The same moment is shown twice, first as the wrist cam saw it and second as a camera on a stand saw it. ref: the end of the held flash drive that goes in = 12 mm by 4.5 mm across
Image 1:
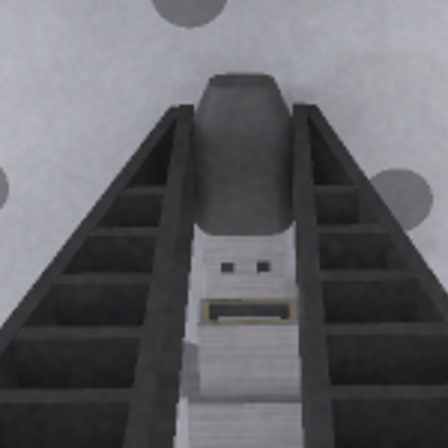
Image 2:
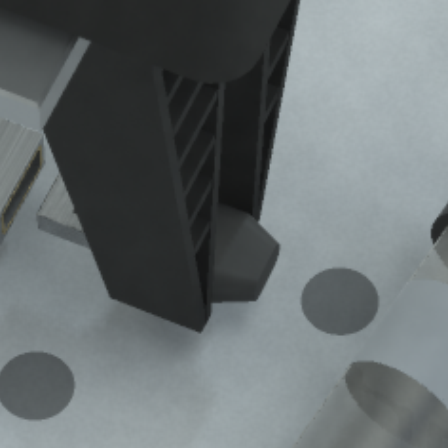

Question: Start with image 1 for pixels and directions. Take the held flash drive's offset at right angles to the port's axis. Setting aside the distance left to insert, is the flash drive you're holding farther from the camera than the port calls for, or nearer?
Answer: Nearer
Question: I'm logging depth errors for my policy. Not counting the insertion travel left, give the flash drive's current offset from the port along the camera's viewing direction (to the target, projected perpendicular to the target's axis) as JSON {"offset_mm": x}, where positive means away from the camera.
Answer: {"offset_mm": -2.9}
